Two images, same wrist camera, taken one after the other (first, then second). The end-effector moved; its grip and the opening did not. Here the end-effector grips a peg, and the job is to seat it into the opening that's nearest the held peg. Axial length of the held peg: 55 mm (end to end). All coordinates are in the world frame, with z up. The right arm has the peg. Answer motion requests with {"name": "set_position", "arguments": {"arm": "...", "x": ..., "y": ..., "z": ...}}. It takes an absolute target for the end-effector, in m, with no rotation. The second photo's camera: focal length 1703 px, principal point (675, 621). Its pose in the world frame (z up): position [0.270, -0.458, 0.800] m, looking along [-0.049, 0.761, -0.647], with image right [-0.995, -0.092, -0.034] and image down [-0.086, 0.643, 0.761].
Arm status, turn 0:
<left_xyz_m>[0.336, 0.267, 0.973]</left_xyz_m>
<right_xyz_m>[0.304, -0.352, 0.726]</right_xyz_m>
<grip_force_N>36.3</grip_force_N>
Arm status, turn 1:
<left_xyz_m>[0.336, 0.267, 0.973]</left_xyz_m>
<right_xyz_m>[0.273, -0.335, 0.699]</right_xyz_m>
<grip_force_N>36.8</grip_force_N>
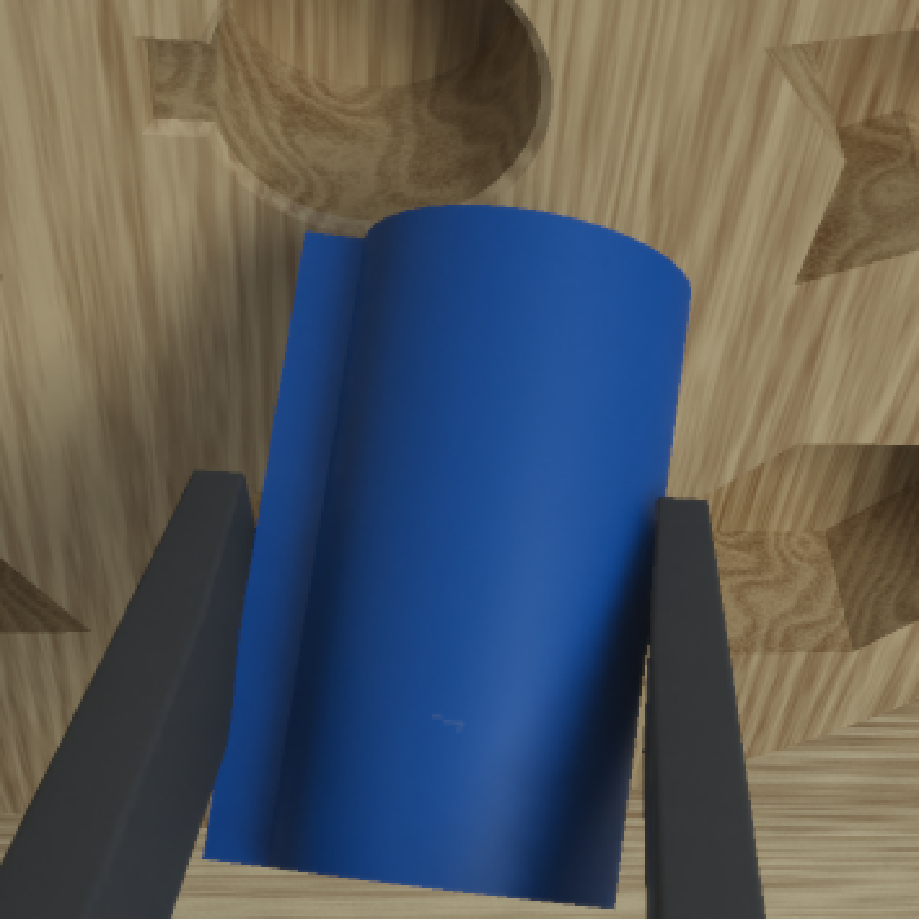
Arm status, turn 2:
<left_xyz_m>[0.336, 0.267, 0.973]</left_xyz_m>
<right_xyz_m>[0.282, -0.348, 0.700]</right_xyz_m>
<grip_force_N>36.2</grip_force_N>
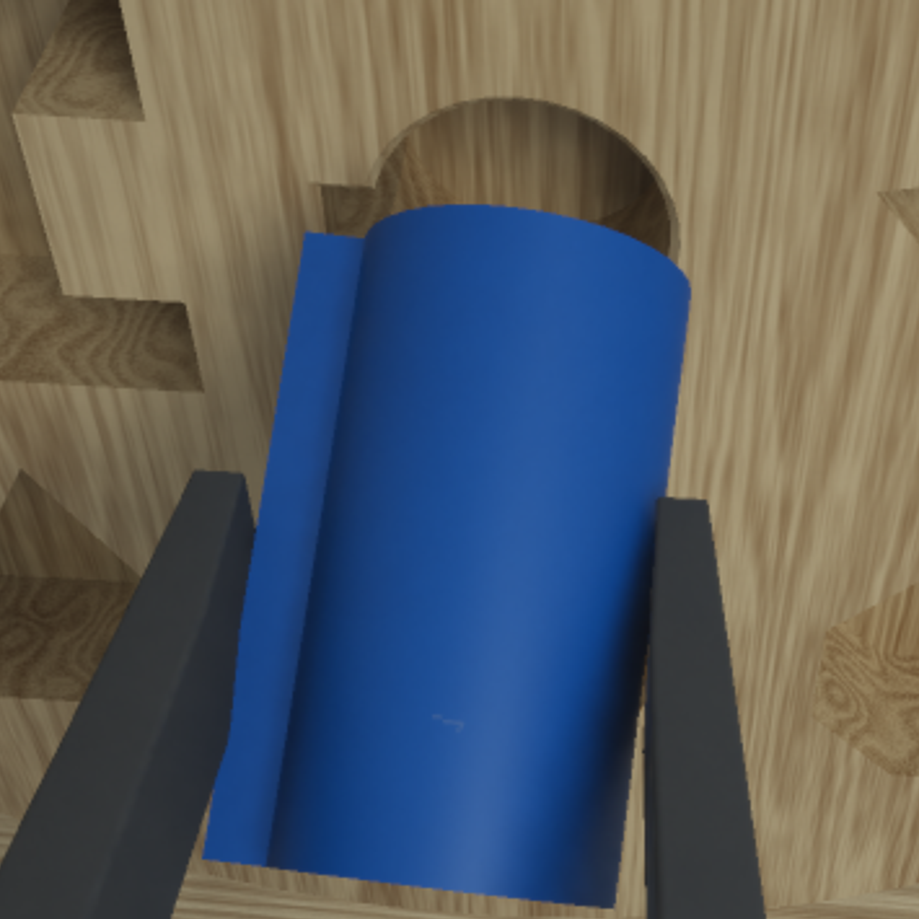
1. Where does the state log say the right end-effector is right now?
[0.282, -0.348, 0.700]
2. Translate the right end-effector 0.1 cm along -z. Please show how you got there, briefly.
Now at [0.282, -0.348, 0.700]
Move by [0.000, 0.000, -0.001]
x: 0.282 + 0.000 = 0.282
y: -0.348 + 0.000 = -0.348
z: 0.700 - 0.001 = 0.699
So: {"name": "set_position", "arguments": {"arm": "right", "x": 0.282, "y": -0.348, "z": 0.699}}
